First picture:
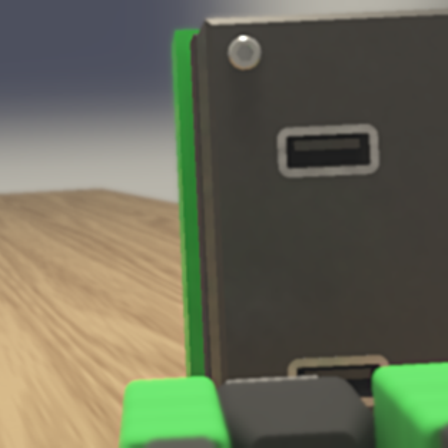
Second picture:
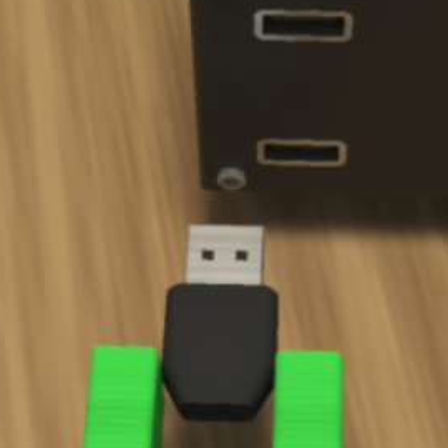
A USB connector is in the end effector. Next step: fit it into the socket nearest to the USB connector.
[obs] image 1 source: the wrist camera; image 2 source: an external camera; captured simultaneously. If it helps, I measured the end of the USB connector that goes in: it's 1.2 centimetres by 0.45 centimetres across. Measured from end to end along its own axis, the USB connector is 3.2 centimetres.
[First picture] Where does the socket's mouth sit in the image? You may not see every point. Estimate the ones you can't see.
x=339, y=382

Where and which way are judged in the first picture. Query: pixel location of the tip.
x=272, y=395

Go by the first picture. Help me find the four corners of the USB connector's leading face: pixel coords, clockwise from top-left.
x=226, y=380, x=317, y=375, x=319, y=410, x=227, y=414

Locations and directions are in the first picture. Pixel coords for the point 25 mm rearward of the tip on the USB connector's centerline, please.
x=296, y=445

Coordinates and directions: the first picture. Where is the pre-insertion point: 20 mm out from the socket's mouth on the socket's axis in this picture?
x=364, y=414

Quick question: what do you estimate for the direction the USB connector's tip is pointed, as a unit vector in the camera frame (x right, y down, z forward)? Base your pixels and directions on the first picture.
[-0.01, 0.03, 1.00]

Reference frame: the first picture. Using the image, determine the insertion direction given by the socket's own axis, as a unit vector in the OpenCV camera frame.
[-0.01, 0.03, 1.00]

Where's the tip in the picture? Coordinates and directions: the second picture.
x=226, y=232

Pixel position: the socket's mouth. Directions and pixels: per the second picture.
x=301, y=152

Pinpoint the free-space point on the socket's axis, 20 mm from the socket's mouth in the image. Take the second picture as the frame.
x=298, y=256

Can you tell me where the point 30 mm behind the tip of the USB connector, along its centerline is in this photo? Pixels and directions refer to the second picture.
x=217, y=402

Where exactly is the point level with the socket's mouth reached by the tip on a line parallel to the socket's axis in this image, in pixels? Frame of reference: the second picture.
x=231, y=142

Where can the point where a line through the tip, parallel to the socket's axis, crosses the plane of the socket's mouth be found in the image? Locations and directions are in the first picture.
x=260, y=368

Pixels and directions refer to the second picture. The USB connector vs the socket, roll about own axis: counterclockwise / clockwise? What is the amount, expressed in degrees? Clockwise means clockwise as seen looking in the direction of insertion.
0 degrees

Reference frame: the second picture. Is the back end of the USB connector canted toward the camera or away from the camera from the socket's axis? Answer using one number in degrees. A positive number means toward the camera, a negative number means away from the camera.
0

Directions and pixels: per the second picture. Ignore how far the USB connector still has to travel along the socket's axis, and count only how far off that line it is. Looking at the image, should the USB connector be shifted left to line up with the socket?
No

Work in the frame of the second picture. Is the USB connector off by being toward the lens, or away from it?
Toward the lens, 2 mm.

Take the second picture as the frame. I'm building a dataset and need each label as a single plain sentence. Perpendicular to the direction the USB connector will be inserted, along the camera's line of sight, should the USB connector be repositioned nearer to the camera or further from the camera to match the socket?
It should be repositioned further from the camera.

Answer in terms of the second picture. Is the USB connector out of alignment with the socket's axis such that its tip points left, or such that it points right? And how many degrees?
0 degrees

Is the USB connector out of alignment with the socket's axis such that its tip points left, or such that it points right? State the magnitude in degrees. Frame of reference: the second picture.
0 degrees
